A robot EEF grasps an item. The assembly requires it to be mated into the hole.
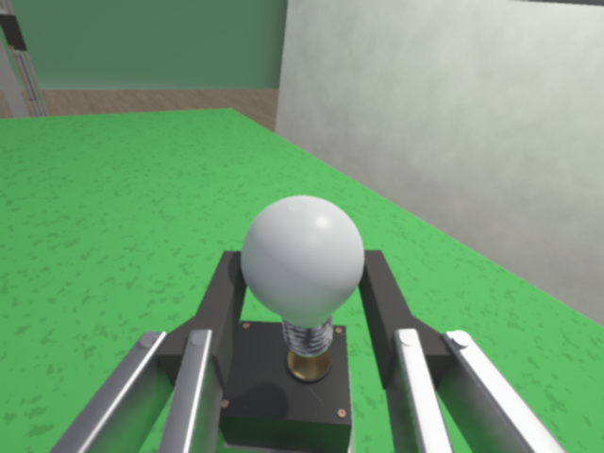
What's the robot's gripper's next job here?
Shift the item 10.9 mm to the far side. Then push it straight in.
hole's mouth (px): x=308, y=358
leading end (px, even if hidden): x=308, y=335
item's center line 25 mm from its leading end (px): x=306, y=305
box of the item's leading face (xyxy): [286, 316, 330, 356]
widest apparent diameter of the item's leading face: 44 px
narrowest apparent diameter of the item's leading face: 40 px
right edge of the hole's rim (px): x=329, y=357
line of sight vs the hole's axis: 30°
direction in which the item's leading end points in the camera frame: [0.08, 0.81, 0.58]
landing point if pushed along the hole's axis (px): x=309, y=374
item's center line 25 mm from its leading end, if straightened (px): x=307, y=304
